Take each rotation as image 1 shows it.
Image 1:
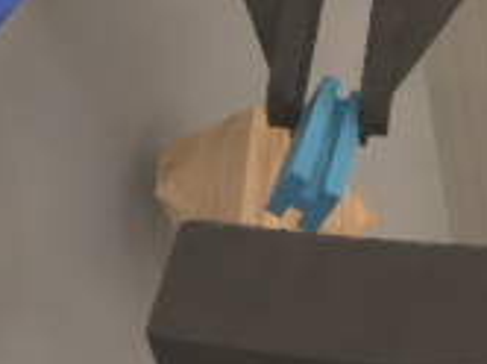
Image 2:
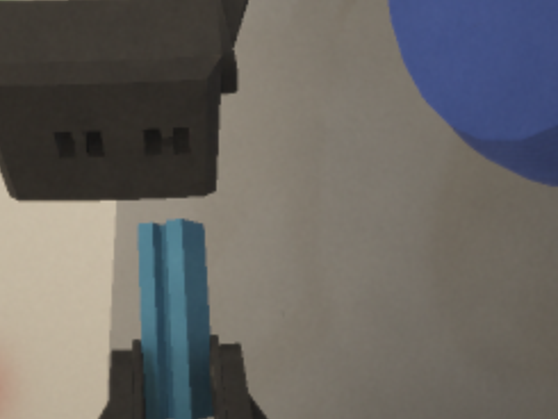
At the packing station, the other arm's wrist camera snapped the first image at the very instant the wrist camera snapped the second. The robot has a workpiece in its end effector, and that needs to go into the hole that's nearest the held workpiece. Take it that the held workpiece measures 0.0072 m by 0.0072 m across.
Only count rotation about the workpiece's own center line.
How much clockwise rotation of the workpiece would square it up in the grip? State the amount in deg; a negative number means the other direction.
-29
